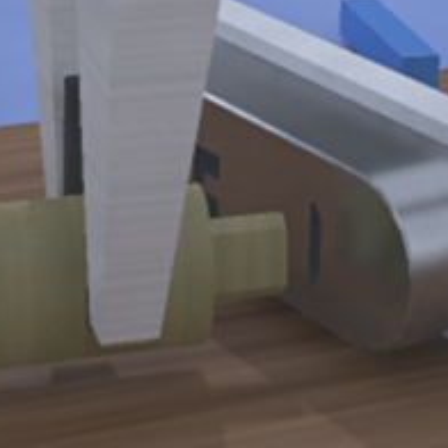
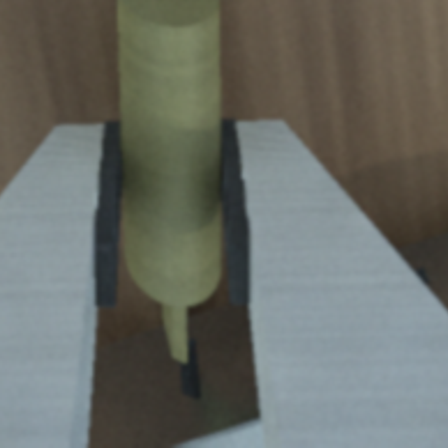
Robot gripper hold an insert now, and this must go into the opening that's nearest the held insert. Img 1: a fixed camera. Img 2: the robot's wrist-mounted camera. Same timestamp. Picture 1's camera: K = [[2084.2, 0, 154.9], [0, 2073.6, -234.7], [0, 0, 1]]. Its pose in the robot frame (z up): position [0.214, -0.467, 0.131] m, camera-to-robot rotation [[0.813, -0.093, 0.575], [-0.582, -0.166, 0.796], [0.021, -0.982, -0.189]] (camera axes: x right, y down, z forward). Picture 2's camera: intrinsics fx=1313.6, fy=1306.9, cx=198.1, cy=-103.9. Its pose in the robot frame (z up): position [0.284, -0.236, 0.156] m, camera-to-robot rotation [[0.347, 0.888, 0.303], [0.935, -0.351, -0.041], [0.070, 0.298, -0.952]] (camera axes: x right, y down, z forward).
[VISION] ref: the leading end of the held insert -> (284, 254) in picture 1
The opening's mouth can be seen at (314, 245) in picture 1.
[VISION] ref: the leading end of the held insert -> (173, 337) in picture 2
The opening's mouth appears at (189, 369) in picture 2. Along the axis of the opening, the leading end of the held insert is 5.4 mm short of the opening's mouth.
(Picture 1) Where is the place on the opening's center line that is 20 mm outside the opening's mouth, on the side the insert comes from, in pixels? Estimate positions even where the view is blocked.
(193, 278)

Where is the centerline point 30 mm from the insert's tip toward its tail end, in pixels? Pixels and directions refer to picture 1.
(66, 278)

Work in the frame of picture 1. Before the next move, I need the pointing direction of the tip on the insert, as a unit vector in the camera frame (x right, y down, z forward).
[0.96, -0.04, 0.27]

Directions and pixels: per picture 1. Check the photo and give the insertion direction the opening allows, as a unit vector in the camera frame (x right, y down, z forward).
[0.83, -0.09, 0.55]

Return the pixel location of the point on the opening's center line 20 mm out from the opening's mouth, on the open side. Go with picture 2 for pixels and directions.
(137, 241)

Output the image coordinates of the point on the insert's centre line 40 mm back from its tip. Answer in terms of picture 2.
(168, 46)

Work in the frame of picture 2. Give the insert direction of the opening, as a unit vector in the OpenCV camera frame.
[0.32, 0.90, 0.30]

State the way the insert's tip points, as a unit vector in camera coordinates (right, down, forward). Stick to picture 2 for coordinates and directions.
[0.01, 0.96, 0.29]

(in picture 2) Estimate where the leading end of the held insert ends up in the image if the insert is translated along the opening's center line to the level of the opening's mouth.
(187, 370)

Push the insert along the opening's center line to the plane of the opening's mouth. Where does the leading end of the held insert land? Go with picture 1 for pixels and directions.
(316, 245)

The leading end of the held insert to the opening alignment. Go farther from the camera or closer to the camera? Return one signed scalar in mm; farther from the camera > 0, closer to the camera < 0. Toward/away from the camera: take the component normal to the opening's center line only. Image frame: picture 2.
0

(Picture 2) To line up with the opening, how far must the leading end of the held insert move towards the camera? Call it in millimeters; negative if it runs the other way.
0

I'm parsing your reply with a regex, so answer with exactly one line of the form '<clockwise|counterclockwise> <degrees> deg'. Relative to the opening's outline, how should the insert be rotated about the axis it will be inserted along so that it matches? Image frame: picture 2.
clockwise 6 deg

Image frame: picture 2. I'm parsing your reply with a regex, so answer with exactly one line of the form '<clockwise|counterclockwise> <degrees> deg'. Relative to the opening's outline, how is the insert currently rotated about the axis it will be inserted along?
counterclockwise 6 deg

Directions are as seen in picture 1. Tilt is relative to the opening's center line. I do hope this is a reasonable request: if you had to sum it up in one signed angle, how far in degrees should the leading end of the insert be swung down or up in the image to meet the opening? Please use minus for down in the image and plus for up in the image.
+8°

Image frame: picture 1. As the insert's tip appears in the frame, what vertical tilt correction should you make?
Tip tilted up
